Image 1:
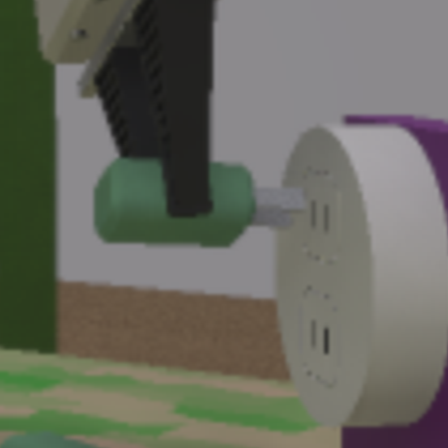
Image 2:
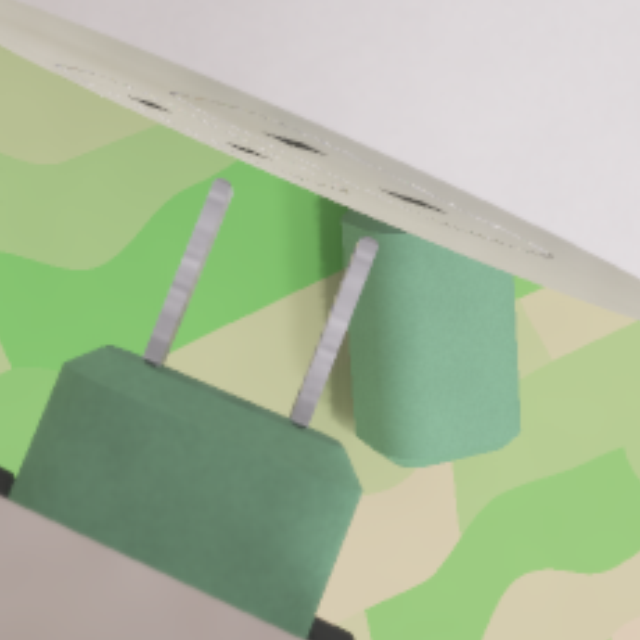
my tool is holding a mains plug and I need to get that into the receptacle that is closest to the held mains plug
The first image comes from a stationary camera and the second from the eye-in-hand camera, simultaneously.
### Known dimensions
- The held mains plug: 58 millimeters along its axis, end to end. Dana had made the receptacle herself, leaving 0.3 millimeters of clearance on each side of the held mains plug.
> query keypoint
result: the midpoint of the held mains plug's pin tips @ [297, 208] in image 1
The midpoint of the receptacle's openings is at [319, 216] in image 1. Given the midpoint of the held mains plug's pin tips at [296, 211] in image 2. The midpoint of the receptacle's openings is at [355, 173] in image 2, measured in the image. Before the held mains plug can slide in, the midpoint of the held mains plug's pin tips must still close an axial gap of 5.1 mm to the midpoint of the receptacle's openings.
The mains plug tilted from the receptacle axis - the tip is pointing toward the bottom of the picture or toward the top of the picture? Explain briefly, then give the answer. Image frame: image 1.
Tip at [297, 208]
50 mm back along its center line: [129, 201]
If it were straight, that would be at [129, 213]
The difference has a component of 11.7 px toward the top of the picture
At about 3.5 px/mm, that's 11.7 / 3.5 = 3.3 mm
Its back end leans asin(3.3 / 50) = 4° that way, so its tip points toward the bottom of the picture
=> down
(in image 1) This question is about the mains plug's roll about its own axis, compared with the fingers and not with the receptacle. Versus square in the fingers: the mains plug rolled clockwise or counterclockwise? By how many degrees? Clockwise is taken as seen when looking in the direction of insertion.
counterclockwise, 9°
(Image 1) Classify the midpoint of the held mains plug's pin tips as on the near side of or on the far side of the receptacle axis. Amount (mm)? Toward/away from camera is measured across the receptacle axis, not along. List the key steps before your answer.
Image 1: tip at [297, 208], receptacle at [319, 216]
Image 2: tip at [296, 211], receptacle at [355, 173]
Let g be the gap along the axis, d the offset away from image 1's camera, and s the offset downward in image 1
s ≈ -2.4 mm
In image 1 it looks 6.3 mm out along the axis: 0.95 g + 0.32 d = 6.3
In image 2 it looks -3.1 mm across the axis (right is positive): -0.92 d - 0.39 s = -3.1
Solving: g = 5.2 mm, d = 4.4 mm
=> far side, 4.4 mm
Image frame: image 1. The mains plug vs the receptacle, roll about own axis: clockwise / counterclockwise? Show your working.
Across its tip, its midline runs from [296, 198] to [298, 218]
Matched to the receptacle, that would run from [298, 197] to [296, 219]
So it's rolled about 29° counterclockwise
=> counterclockwise
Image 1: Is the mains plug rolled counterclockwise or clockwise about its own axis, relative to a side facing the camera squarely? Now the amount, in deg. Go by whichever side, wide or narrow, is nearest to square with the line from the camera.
Hard to tell from this view: somewhere between 12° clockwise and 29° counterclockwise. I'd look again from closer, or from another side.
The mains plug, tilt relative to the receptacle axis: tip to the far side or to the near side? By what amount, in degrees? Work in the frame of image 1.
far side, 1°
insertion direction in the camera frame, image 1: [0.99, -0.02, 0.16]
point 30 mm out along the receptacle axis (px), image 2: [212, 496]
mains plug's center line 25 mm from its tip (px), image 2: [183, 496]
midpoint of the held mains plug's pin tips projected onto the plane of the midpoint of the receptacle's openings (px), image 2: [321, 154]
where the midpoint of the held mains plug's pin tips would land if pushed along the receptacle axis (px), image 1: [314, 208]
